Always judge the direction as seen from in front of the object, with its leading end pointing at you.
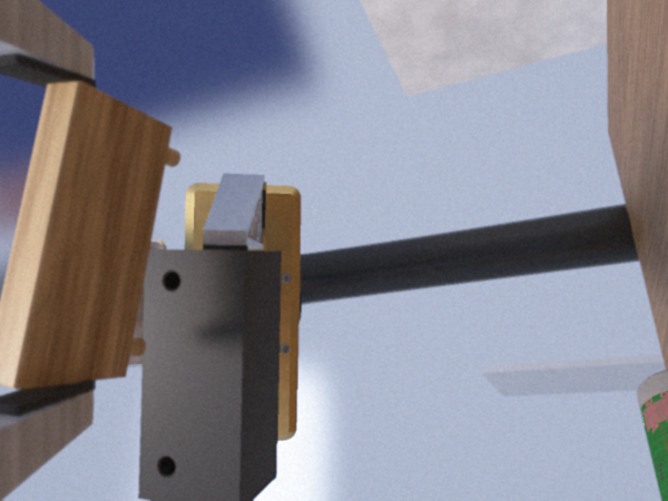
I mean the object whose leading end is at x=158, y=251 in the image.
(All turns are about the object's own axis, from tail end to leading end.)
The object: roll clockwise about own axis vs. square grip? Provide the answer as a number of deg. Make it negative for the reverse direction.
-5
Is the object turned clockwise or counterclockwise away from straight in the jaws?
counterclockwise
